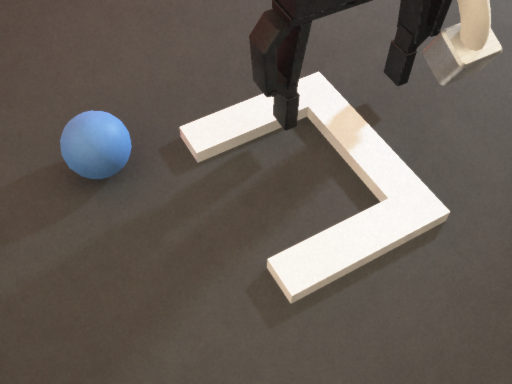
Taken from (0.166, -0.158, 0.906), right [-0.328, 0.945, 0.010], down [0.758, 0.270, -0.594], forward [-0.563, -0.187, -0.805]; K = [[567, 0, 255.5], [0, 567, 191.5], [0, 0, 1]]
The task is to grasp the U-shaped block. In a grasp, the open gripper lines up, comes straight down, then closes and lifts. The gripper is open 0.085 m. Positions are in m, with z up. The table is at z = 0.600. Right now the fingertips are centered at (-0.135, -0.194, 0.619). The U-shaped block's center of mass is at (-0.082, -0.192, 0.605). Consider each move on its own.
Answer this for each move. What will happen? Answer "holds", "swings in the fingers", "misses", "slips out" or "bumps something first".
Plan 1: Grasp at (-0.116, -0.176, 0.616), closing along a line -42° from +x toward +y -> misses
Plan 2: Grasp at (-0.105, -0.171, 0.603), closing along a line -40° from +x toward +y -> holds
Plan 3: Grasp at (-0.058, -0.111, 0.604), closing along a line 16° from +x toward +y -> slips out
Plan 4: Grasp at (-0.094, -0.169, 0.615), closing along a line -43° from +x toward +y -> misses
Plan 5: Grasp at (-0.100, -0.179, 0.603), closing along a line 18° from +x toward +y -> bumps something first
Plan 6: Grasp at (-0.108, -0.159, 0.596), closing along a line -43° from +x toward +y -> bumps something first
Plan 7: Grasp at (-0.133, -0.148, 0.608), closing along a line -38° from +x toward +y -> bumps something first
